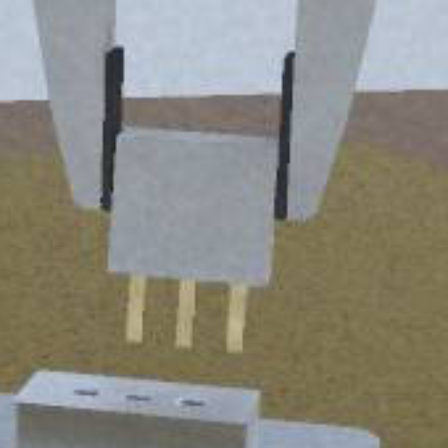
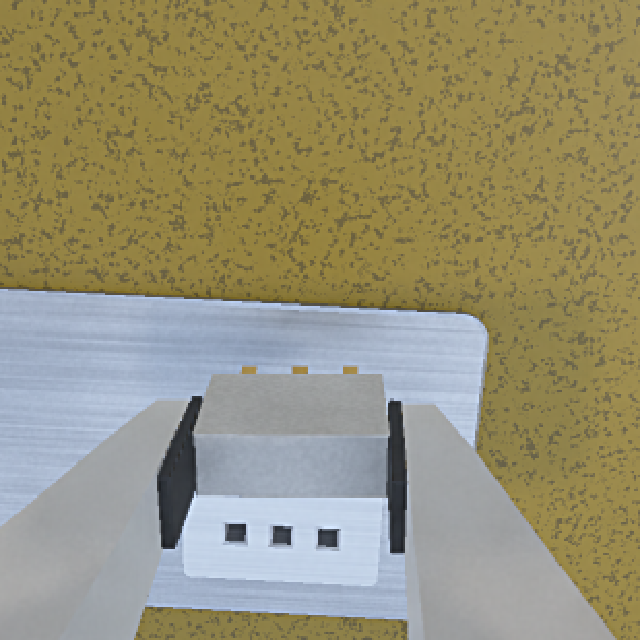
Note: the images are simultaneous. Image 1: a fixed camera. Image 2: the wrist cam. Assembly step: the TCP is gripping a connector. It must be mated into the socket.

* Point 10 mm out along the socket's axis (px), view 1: (140, 330)
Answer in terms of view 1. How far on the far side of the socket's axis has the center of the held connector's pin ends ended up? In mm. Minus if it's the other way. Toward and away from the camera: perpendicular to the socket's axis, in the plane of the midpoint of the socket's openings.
+29.8
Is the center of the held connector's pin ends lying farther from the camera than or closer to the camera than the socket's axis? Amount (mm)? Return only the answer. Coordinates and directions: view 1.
29.8 mm farther
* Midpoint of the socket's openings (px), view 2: (281, 536)
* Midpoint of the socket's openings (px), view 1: (137, 396)
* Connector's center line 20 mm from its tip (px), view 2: (295, 423)
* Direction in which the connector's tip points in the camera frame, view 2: [0.00, -0.40, 0.92]
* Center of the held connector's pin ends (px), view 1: (183, 344)
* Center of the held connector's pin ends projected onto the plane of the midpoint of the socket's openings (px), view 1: (183, 347)
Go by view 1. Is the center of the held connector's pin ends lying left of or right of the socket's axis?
Right
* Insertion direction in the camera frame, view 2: [0.02, -0.40, 0.92]
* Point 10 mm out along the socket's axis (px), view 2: (276, 567)
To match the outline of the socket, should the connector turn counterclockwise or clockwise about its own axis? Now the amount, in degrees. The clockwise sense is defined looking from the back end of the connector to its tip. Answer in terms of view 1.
2 degrees clockwise
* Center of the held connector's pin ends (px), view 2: (299, 373)
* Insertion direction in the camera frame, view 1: [-0.01, 0.97, 0.23]
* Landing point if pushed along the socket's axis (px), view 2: (300, 372)
